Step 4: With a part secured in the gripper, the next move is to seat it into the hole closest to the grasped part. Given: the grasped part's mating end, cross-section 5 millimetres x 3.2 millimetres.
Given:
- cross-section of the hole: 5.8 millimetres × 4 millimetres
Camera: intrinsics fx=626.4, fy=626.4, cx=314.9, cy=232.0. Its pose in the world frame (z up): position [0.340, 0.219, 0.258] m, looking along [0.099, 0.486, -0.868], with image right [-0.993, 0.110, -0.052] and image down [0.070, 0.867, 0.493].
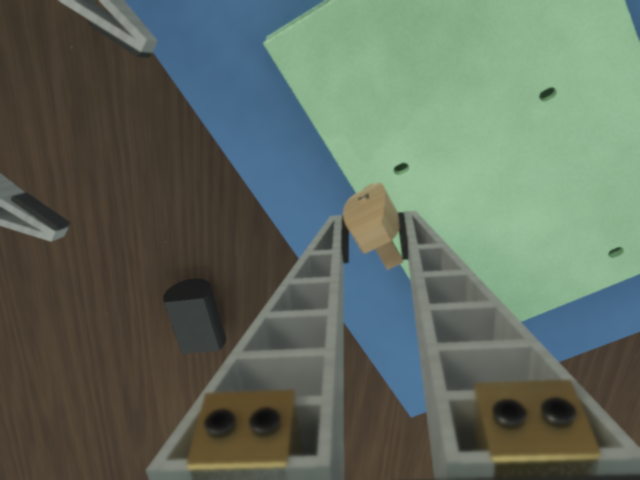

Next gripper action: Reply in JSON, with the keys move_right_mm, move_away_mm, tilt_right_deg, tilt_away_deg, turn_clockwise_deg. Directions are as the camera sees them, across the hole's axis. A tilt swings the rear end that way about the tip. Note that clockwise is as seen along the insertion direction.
{"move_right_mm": 11.4, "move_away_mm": -0.5, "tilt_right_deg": 0, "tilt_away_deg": 7, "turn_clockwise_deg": -1}
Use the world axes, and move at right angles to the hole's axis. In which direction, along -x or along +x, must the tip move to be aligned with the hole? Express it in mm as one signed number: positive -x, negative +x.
+11.4
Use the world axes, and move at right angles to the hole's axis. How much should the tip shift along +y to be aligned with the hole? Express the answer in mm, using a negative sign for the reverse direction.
-1.0
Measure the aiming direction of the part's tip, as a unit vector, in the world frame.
[0.00, 0.12, -0.99]
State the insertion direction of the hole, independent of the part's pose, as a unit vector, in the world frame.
[0.00, 0.00, -1.00]
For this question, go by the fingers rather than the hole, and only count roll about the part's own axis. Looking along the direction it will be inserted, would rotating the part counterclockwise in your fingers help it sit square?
No
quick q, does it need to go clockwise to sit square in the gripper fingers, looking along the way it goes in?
yes
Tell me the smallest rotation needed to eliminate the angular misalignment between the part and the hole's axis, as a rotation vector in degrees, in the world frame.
[-7, 0, 0]
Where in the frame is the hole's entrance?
x=401, y=168
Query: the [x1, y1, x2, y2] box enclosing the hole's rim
[393, 162, 409, 175]
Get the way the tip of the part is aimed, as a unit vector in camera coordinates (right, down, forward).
[0.06, -0.39, 0.92]
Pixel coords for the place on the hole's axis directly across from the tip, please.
x=403, y=183
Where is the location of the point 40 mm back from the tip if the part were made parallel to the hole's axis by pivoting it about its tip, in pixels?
x=373, y=248
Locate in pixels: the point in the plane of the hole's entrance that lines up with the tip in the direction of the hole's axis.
x=369, y=173
